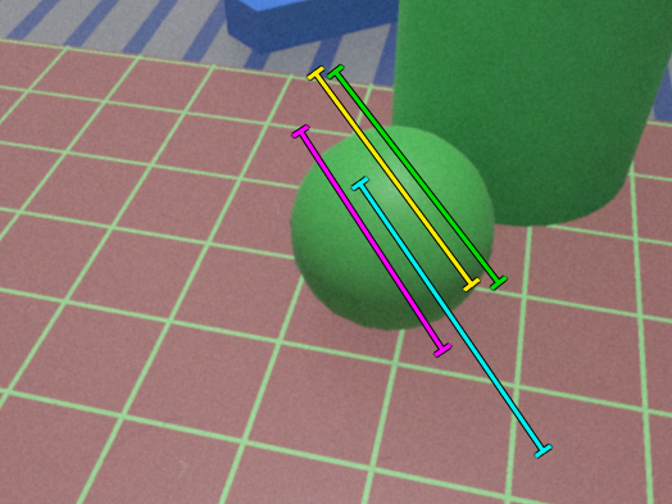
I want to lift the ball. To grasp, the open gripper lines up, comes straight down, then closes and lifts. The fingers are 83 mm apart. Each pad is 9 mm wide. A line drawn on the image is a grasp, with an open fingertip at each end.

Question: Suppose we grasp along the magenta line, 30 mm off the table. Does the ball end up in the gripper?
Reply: Yes
